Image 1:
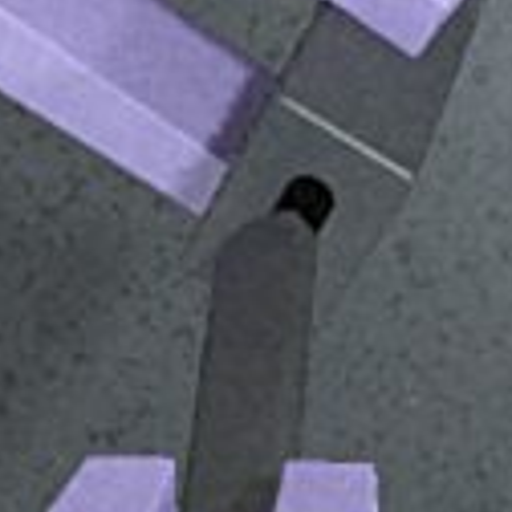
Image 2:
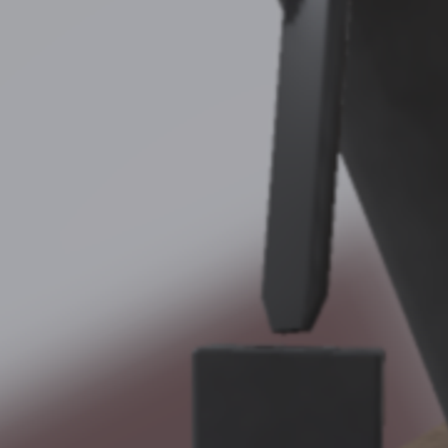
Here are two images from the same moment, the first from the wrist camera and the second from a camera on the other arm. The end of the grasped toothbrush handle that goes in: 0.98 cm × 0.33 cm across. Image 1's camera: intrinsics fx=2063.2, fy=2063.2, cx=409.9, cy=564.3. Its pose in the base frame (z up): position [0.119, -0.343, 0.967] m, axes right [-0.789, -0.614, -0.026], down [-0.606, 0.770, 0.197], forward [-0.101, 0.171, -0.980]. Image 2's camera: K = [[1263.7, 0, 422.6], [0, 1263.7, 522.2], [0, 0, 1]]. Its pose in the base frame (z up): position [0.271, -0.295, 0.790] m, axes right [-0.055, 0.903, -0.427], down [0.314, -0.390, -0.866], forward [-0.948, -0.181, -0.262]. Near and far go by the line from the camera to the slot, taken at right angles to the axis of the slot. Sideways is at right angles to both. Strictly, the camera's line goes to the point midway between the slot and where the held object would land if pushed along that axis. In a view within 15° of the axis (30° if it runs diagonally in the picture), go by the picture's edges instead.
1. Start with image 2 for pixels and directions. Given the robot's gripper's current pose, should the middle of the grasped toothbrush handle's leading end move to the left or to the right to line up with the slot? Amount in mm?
0.1 mm right
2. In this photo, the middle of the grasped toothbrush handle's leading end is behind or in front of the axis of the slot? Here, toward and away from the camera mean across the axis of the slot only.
In front
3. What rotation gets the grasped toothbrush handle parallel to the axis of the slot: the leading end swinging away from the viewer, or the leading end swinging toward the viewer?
Away
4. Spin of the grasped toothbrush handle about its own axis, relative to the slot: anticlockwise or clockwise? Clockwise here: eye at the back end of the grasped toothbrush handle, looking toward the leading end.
Clockwise
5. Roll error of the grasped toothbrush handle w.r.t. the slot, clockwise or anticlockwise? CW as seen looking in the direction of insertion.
Clockwise
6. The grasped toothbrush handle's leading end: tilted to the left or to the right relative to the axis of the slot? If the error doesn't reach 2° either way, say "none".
Left
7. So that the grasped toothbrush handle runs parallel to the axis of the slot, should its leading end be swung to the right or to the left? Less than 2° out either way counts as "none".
Right
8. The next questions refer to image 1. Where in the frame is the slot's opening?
(292, 225)
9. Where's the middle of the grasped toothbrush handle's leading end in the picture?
(269, 224)
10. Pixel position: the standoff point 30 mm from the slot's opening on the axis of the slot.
(209, 400)
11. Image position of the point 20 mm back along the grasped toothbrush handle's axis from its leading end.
(253, 368)
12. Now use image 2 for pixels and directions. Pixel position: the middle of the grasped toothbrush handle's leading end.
(291, 331)
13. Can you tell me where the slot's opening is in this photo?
(292, 347)
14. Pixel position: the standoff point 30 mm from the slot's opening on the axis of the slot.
(294, 77)
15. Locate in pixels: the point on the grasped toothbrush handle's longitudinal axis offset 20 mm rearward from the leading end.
(304, 158)
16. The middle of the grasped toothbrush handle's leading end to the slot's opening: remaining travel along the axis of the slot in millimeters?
1.9 mm
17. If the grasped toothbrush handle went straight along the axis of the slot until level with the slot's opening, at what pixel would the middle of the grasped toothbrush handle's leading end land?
(291, 348)
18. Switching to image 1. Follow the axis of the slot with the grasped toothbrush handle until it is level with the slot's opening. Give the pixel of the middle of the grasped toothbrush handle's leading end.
(274, 214)
